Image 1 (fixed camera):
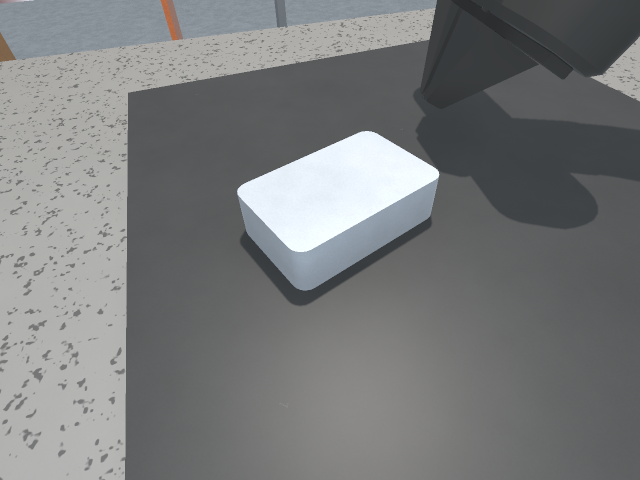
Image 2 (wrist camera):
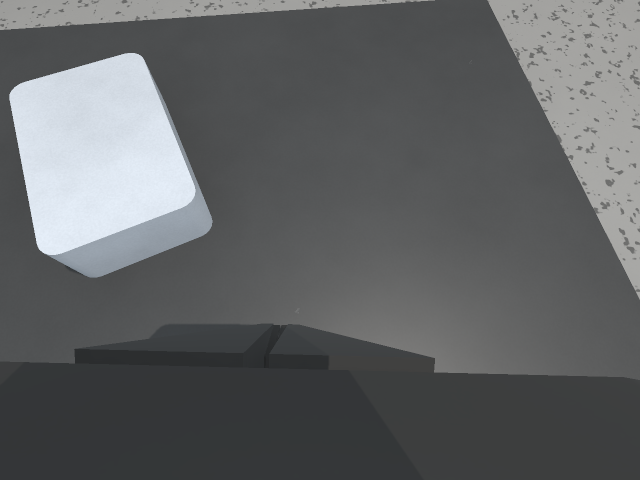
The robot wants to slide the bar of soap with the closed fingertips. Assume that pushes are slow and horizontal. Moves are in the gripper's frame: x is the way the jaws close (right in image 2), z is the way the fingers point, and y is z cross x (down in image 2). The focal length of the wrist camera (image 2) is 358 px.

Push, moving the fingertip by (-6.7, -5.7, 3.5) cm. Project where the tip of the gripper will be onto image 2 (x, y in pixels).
(125, 167)

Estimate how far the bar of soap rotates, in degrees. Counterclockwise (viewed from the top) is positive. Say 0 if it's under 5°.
0
